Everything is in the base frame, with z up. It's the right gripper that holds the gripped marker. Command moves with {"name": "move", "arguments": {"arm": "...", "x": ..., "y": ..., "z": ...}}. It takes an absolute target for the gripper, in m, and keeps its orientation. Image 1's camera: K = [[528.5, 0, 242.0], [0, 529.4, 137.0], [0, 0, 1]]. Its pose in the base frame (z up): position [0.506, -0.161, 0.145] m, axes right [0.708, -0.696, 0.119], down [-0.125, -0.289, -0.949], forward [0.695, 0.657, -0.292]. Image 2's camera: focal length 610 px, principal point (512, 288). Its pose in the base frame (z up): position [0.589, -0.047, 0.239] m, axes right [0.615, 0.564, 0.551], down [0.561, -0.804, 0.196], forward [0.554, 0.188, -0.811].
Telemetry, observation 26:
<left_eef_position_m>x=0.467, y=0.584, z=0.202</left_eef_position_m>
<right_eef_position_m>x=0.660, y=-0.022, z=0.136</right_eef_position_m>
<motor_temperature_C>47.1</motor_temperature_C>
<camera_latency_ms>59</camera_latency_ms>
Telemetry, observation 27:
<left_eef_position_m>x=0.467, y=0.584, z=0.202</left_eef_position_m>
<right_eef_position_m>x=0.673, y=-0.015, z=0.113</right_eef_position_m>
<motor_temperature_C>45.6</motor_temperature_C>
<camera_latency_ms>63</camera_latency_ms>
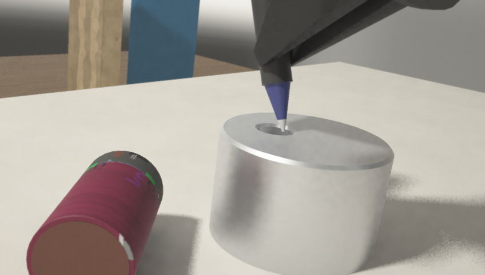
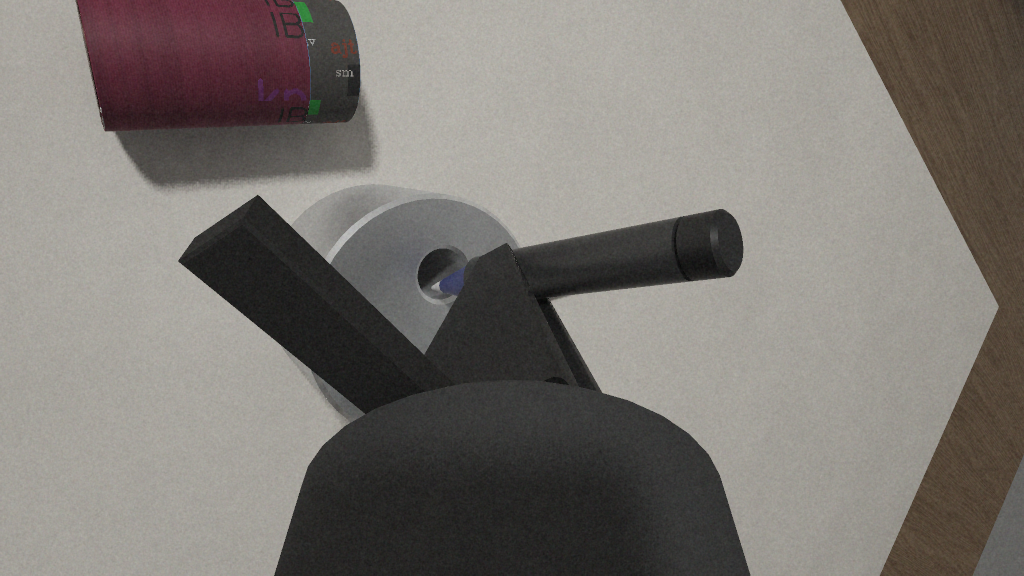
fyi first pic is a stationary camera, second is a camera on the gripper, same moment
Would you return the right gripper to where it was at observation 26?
{"name": "move", "arguments": {"arm": "right", "x": 0.660, "y": -0.022, "z": 0.136}}
